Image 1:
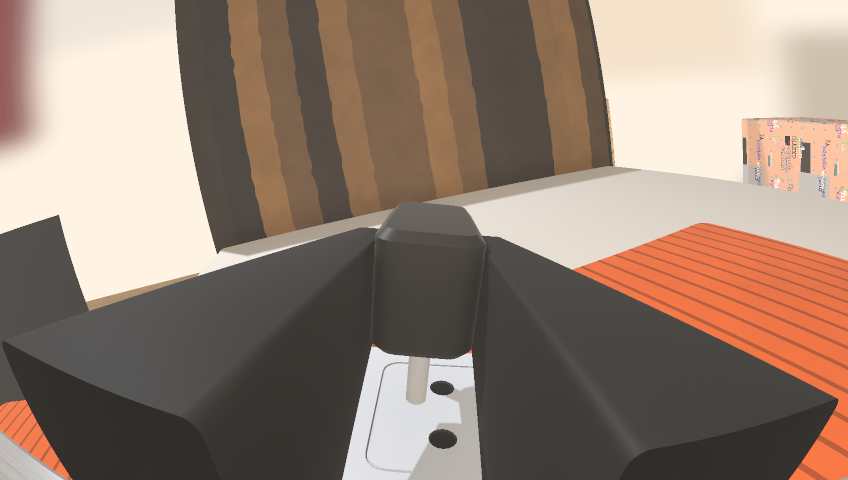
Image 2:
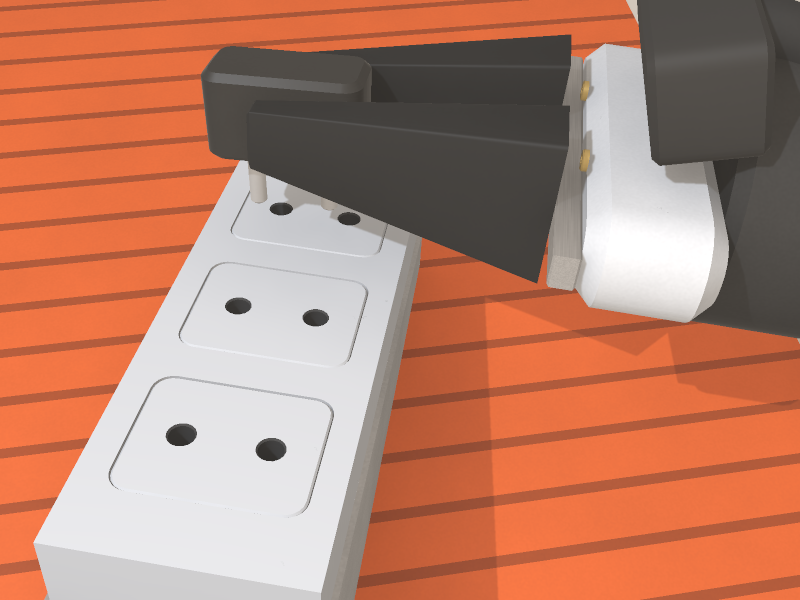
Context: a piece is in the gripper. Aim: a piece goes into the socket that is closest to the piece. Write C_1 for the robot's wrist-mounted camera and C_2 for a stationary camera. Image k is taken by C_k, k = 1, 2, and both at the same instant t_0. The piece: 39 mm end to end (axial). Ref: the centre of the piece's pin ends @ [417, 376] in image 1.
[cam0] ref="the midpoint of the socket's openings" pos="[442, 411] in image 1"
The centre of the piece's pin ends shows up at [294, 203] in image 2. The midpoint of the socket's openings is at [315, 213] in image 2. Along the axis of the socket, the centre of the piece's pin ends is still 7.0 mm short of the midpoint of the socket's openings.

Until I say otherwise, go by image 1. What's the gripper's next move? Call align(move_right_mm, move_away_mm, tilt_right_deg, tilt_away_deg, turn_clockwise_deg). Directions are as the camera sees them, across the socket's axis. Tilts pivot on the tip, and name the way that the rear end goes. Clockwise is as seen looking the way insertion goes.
align(6.7, -4.0, -1, -3, 0)
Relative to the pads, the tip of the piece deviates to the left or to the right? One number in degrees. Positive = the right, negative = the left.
-1
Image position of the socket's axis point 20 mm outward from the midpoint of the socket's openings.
[450, 342]
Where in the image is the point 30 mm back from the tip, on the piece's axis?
[428, 257]
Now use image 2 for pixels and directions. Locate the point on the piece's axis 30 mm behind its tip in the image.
[288, 99]
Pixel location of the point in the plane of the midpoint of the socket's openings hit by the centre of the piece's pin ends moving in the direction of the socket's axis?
[294, 225]
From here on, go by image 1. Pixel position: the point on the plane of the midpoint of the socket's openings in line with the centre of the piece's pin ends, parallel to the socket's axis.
[416, 398]
